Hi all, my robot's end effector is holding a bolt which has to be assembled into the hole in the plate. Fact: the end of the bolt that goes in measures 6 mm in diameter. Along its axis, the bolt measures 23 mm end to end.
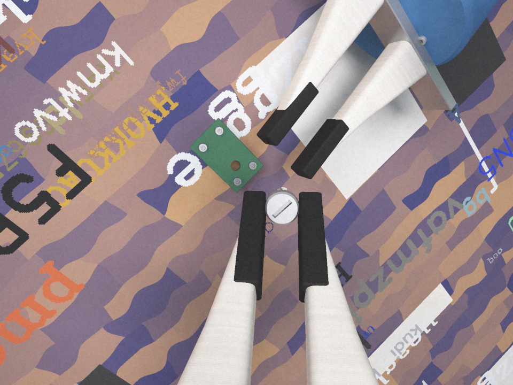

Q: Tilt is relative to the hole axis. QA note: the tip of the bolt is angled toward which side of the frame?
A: Right
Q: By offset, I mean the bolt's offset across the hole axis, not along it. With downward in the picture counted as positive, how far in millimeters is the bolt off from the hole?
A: +2.2 mm
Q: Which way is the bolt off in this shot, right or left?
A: It's off to the right.
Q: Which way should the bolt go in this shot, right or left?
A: It should go left.
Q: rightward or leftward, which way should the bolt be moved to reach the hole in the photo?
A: leftward
